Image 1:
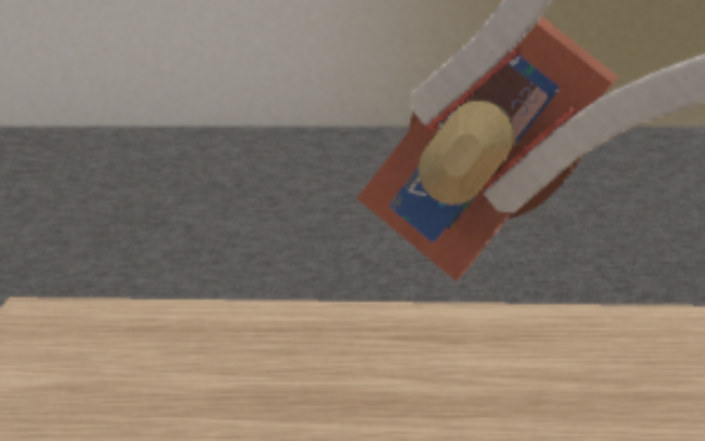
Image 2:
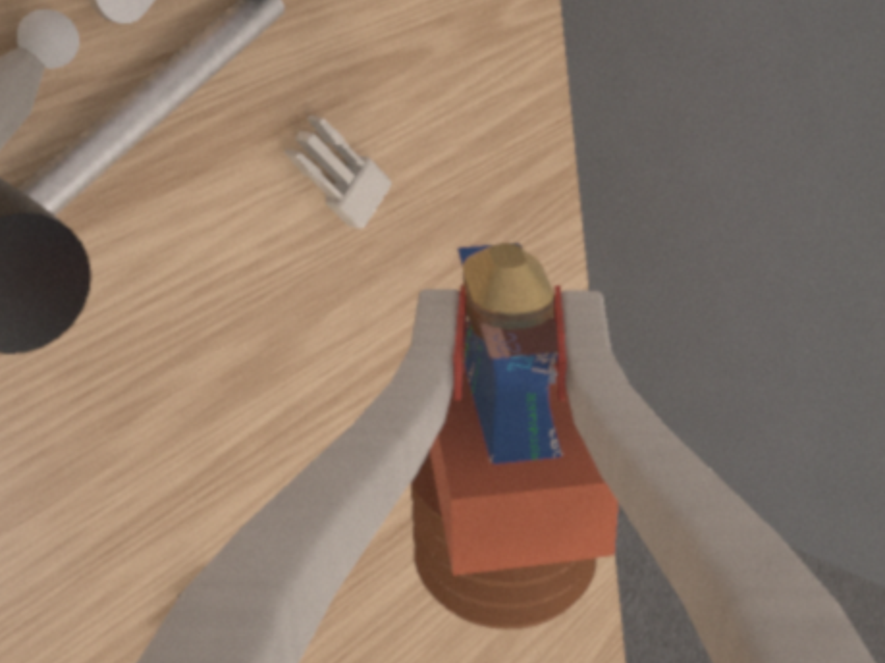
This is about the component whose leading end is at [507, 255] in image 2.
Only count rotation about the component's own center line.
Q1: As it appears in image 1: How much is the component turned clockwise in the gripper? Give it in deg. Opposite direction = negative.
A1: -11
